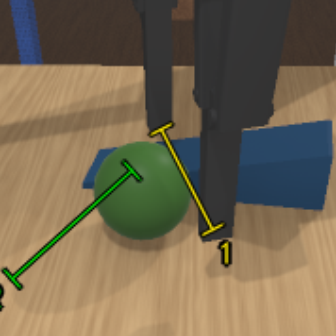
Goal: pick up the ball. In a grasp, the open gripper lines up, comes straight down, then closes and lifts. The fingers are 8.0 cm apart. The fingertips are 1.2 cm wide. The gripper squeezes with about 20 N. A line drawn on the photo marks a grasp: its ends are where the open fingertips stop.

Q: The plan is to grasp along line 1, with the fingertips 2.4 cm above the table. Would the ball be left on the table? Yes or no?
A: Yes
